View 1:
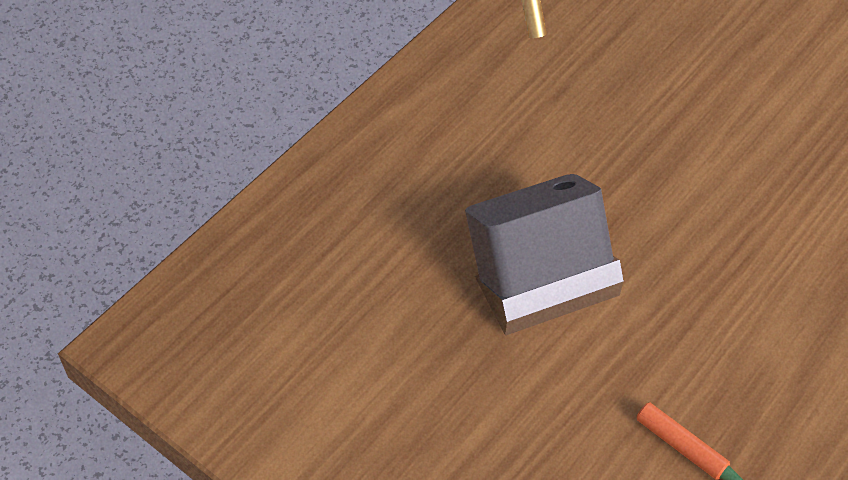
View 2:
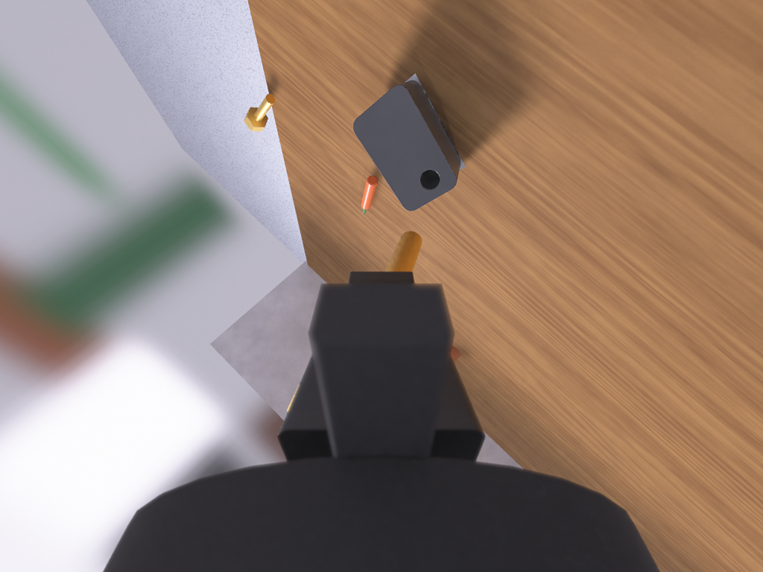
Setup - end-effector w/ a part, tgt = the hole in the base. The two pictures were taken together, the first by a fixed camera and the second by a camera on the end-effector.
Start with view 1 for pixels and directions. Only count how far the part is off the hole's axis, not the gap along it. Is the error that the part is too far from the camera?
Yes
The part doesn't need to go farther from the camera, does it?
No, it doesn't.
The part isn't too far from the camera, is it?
Yes, it is.
